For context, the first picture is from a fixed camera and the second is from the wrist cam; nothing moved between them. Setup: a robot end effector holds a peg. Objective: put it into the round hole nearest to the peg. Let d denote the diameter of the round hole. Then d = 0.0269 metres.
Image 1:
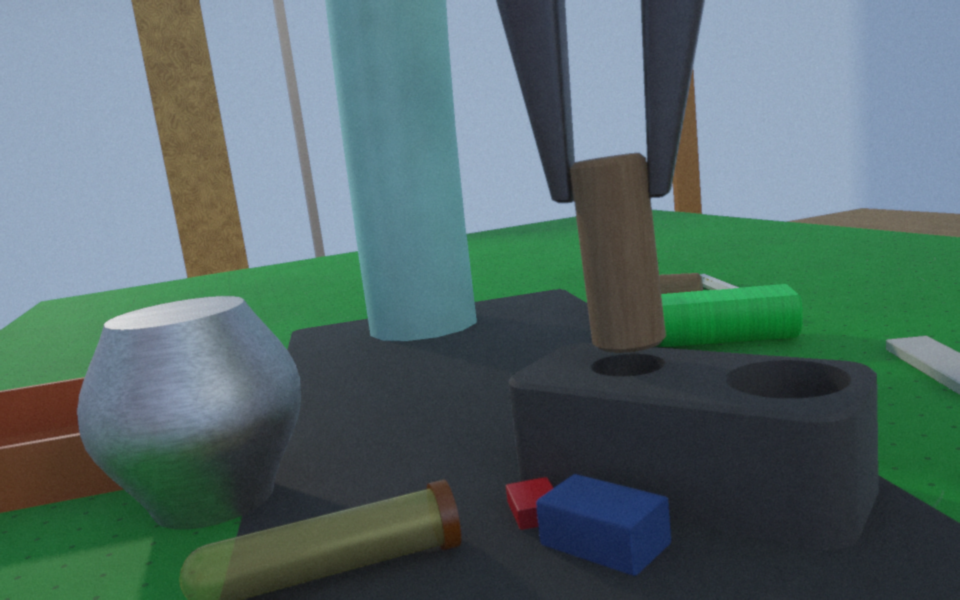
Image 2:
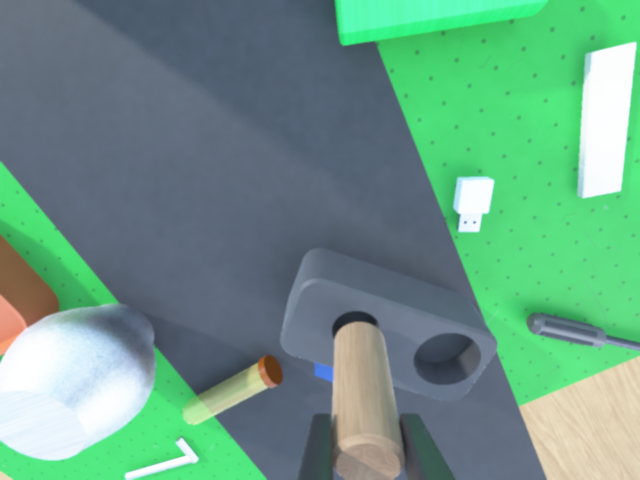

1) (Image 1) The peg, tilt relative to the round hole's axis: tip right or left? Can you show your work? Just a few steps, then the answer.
Tip at [629, 343]
50 mm back along its center line: [612, 206]
If it were straight, that would be at [618, 206]
The difference has a component of 5.1 px left
At about 2.91 px/mm, that's 5.1 / 2.91 = 1.8 mm
Its tail end leans asin(1.8 / 50) = 2° that way, so its tip points right
So: right
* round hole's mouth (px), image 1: [627, 364]
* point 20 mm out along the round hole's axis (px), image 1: [623, 311]
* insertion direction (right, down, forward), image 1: [0.12, 0.97, 0.20]
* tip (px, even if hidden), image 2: [359, 340]
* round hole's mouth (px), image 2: [355, 331]
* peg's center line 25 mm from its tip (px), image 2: [361, 375]
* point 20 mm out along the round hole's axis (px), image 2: [358, 356]
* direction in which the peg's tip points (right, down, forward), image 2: [0.07, -0.38, 0.92]
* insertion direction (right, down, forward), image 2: [0.03, -0.38, 0.92]
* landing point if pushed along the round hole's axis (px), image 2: [358, 330]
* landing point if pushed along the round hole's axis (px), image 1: [631, 364]
